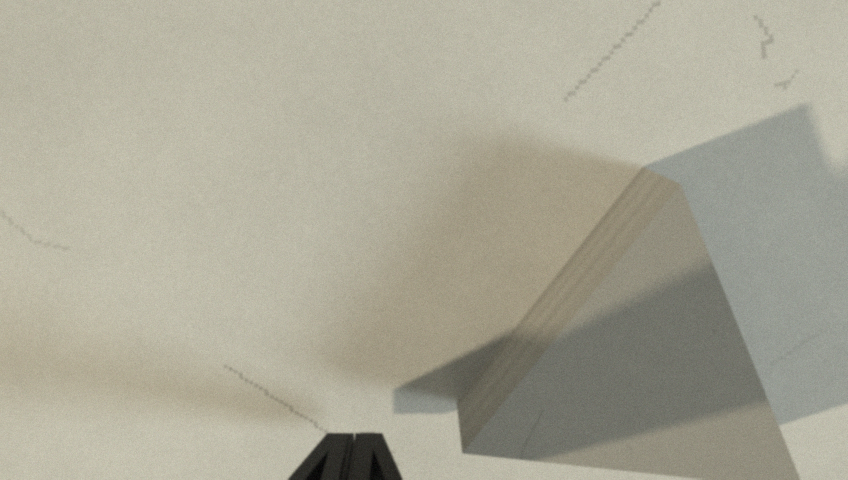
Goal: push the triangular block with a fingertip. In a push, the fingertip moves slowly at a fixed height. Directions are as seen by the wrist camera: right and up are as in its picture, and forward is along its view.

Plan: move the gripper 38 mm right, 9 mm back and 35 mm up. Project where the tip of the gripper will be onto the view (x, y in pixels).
[620, 212]

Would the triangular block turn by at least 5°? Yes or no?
Yes
